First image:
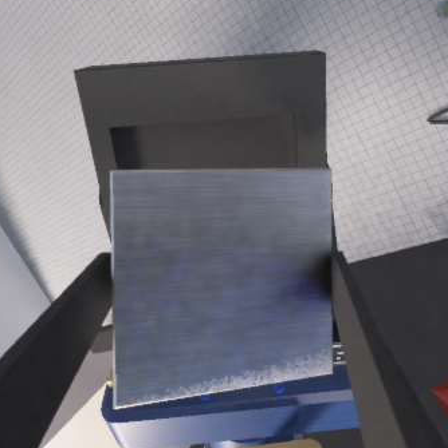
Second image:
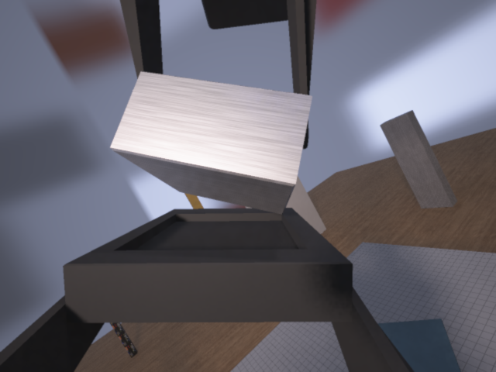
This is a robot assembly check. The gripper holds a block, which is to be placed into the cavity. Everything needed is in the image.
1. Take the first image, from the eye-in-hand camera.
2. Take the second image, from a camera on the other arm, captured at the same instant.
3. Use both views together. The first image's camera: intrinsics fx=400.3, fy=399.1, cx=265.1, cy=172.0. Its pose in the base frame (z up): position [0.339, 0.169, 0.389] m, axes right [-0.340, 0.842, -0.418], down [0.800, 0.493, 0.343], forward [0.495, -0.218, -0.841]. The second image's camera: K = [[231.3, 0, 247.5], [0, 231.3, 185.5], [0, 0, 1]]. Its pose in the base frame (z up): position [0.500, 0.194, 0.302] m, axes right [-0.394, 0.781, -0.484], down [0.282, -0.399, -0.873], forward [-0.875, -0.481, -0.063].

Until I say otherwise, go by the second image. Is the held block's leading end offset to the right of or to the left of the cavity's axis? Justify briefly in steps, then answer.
Leading end at [217, 190], cavity at [222, 226]
Gap along the axis ≈ 16.5 mm
Pushed straight in, it lands at [218, 232]
Its miss has a component of 3.5 px to the left
Scale that way ≈ 2.44 px/mm
Offset = 3.5 / 2.44 = 1.4 mm
Final answer: left
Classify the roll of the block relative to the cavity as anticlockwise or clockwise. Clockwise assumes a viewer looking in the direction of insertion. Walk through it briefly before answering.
Across its leading end, its midline runs from [155, 177] to [285, 204]
Matched to the cavity, that would run from [152, 174] to [284, 205]
So it's rolled about 6° clockwise
Final answer: clockwise
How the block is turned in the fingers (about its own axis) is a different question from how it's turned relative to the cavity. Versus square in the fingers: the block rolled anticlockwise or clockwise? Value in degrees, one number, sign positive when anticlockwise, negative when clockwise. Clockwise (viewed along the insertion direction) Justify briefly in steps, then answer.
Across its leading end, its midline runs from [155, 177] to [285, 204]
Square in the fingers, that would run from [155, 177] to [285, 204]
So it's rolled about 0°
Final answer: 0
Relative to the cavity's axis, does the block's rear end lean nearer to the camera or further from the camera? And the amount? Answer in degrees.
further, 16 degrees
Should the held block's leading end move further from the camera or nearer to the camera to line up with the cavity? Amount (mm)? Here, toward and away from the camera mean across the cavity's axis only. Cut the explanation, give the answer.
further, 9.3 mm
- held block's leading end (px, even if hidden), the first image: [214, 256]
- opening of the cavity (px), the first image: [214, 206]
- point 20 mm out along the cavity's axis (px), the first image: [210, 234]
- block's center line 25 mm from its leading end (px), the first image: [228, 277]
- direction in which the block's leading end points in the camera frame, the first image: [-0.27, -0.01, 0.96]
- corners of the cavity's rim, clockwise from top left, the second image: [113, 250], [175, 214], [281, 212], [307, 249]
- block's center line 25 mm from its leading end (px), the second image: [233, 132]
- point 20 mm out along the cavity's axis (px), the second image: [221, 180]
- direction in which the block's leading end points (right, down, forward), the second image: [-0.23, 0.95, -0.23]
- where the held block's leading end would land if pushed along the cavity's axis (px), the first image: [217, 230]
